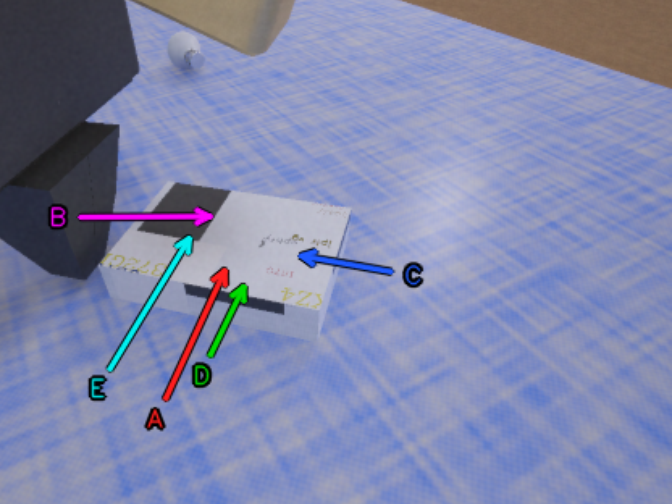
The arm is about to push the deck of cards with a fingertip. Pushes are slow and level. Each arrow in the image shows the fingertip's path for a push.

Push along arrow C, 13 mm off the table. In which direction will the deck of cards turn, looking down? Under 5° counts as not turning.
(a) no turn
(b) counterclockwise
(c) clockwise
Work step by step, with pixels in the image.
The push goes from (390, 271) to (301, 255).
In the image, it goes mostly left.
The center of mass is at (233, 251). Projected to the push's height, it's at (232, 243).
The push's line passes through the center of mass.
Pushing left, through the center of mass, slides it with almost no turn.
Answer: a
